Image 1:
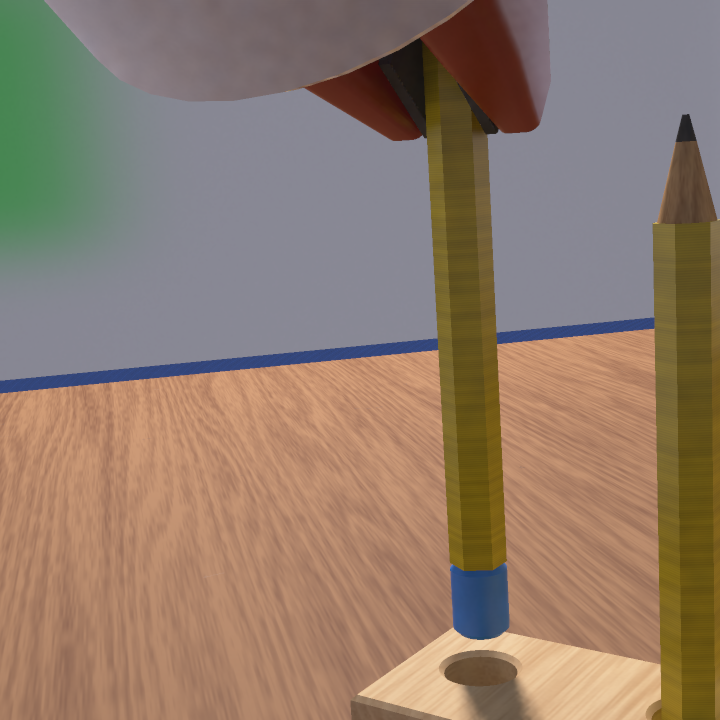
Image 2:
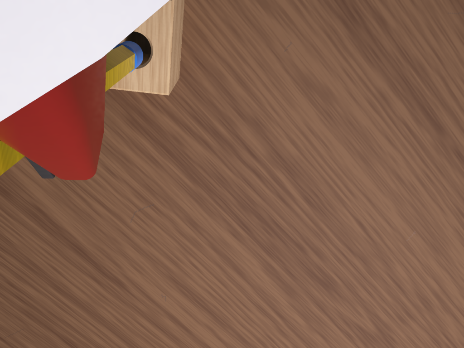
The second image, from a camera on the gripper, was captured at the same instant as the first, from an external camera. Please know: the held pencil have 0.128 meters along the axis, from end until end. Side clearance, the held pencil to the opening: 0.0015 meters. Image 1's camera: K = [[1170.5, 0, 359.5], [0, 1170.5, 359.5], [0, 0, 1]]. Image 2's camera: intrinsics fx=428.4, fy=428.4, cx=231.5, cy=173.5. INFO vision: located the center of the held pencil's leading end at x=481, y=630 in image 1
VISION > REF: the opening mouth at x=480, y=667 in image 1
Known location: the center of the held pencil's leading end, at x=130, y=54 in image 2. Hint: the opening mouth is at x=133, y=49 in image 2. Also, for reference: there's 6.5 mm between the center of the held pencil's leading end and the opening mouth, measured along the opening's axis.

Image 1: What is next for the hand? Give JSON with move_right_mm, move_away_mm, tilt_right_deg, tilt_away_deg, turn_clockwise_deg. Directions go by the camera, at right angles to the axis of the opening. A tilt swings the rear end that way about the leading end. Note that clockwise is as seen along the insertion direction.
{"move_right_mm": -0.5, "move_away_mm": -1.0, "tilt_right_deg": 0, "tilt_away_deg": 0, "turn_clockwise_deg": 0}
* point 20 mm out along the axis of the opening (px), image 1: x=475, y=559
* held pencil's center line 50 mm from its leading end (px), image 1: x=467, y=352
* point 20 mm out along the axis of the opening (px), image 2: x=121, y=56
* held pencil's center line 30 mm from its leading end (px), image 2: x=109, y=67
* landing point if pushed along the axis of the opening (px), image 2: x=133, y=52
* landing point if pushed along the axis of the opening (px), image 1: x=483, y=665
